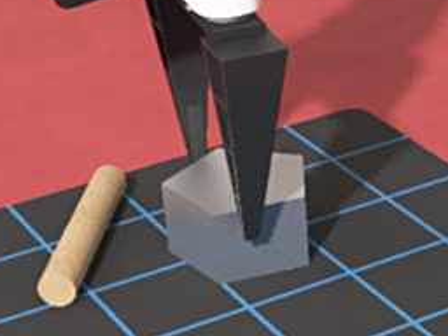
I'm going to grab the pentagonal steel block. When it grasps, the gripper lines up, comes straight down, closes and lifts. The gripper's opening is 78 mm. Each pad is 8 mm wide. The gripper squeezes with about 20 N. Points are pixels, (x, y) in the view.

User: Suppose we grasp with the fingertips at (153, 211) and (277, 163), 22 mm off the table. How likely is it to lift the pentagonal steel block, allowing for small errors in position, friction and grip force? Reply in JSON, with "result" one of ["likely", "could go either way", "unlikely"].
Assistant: {"result": "unlikely"}
